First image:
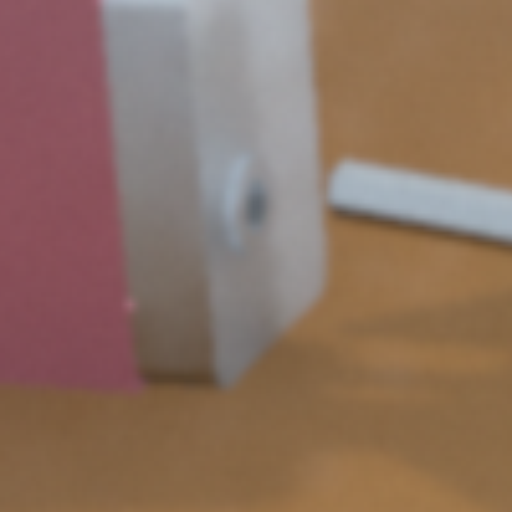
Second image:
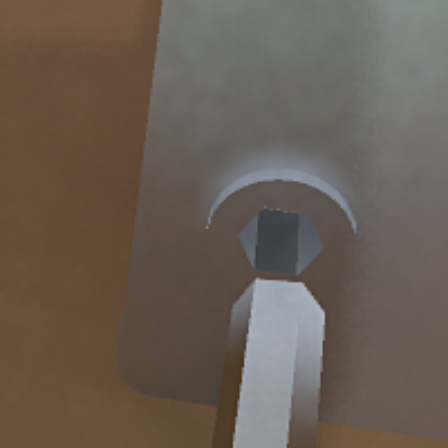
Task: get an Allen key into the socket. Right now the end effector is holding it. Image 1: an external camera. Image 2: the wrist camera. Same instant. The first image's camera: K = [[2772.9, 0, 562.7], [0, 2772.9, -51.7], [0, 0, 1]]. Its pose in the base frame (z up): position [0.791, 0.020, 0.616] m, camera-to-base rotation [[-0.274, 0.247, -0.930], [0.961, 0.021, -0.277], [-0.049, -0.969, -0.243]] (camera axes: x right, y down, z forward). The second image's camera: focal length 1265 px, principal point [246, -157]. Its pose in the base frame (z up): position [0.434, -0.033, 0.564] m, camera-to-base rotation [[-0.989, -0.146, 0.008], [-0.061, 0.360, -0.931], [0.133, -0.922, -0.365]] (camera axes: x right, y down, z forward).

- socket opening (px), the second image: [280, 241]
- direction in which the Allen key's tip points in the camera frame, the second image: [0.11, -0.47, 0.87]
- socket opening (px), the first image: [256, 205]

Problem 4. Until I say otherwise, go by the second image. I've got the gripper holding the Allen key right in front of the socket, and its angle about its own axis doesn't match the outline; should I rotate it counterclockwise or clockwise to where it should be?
Rotate it 8° clockwise.

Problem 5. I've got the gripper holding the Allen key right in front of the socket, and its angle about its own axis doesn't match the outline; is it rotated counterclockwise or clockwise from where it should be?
It's rotated 8° counterclockwise from where it should be.
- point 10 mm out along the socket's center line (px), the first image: [318, 208]

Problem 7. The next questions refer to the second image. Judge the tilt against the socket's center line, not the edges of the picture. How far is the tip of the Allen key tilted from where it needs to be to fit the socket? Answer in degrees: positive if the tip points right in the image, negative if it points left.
+3°

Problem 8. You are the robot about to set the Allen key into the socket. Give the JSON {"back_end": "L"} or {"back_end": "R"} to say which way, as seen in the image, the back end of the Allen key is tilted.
{"back_end": "L"}
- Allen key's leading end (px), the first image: [336, 188]
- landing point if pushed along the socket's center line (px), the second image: [284, 215]
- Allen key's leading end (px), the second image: [279, 305]
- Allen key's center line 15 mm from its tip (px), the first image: [430, 206]
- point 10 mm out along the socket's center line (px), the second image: [277, 310]
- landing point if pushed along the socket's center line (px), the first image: [254, 184]

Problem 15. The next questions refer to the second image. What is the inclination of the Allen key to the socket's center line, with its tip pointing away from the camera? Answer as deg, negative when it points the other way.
-7

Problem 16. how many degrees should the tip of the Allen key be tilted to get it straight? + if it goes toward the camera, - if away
-7°

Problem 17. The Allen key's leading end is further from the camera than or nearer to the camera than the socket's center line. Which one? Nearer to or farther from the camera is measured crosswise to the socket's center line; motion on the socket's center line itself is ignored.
nearer

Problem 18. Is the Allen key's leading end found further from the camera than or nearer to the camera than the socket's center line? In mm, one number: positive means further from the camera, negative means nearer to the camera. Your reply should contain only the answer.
-3.3
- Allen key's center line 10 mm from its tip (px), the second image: [268, 397]
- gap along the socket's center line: 13.1 mm

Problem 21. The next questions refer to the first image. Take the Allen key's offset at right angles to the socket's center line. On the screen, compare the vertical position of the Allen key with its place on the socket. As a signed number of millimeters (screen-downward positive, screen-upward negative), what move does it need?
+3.1 mm

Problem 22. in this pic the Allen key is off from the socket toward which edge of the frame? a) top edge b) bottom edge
a
